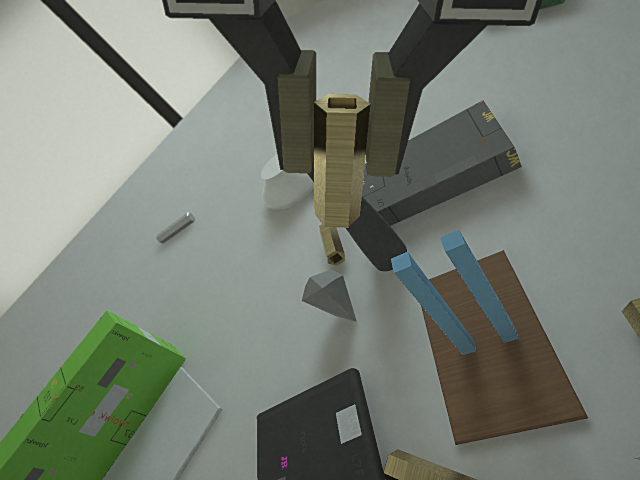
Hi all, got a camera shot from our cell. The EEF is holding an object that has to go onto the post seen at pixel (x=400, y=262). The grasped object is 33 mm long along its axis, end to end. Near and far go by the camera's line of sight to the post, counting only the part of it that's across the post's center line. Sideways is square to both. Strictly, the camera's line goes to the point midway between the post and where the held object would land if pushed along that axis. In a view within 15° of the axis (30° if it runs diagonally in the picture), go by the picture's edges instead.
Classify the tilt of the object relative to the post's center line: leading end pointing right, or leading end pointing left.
left
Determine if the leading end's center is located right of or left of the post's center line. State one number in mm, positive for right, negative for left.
-6.1
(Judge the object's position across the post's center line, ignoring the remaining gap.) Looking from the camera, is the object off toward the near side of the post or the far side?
Far side
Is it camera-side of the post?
No.
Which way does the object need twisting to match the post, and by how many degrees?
Counterclockwise, 3°
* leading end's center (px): [336, 215]
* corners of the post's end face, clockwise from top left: [390, 258], [408, 251], [411, 265], [393, 273]
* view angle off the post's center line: 44 degrees
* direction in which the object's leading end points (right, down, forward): [-0.01, 0.75, 0.66]
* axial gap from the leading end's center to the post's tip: 29.1 mm
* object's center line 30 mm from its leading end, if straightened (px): [271, 139]
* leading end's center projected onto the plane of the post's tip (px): [383, 269]
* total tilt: 35 degrees
